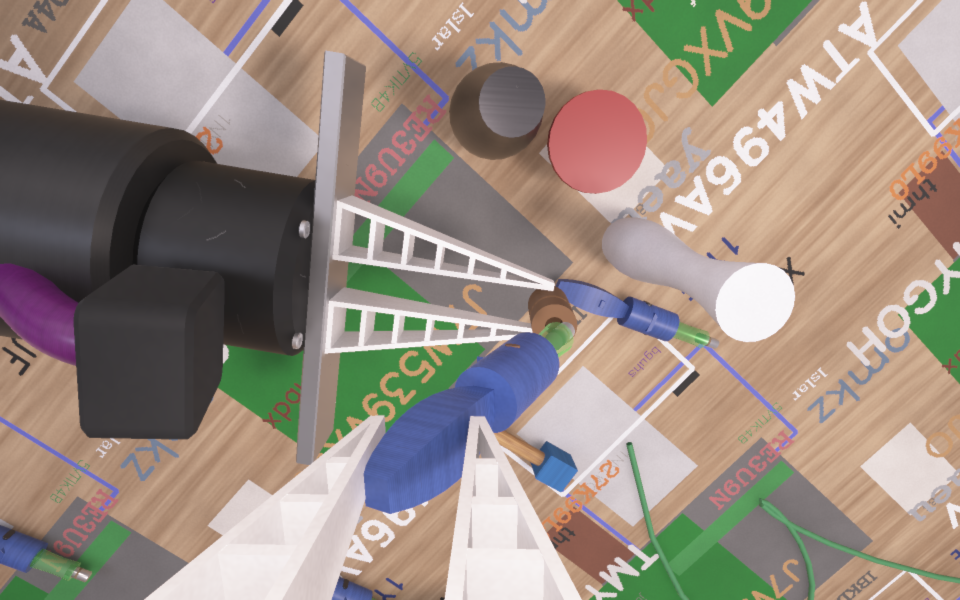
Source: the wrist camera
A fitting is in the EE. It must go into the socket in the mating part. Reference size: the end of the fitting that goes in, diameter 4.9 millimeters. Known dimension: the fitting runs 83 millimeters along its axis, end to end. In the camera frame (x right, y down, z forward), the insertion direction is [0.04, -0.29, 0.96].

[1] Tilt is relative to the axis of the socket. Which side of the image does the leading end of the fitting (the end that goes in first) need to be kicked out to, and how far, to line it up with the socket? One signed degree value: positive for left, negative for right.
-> 24°

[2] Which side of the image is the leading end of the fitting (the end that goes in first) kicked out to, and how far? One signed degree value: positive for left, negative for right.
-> -24°

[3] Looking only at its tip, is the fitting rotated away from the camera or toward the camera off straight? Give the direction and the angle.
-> Away from the camera, 9°

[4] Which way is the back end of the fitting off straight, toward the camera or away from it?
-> Toward the camera, by 9°.

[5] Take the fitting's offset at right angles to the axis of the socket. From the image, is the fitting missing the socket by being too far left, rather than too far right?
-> No

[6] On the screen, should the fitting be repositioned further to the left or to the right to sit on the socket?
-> It should be repositioned further to the left.

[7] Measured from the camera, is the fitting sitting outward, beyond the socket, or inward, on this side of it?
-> Inward

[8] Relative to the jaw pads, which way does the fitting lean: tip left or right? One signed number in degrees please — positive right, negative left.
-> 26

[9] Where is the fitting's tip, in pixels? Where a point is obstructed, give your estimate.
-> [566, 330]

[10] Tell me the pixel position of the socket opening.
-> [554, 326]

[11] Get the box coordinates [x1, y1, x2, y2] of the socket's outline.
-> [545, 317, 563, 334]

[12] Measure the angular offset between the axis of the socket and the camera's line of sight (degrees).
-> 20

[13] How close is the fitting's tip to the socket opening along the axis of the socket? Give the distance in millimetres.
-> 12.2 mm

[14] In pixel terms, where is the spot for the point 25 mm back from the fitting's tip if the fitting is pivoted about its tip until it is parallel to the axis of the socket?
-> [579, 366]

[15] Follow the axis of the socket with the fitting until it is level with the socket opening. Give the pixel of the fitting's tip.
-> [561, 316]
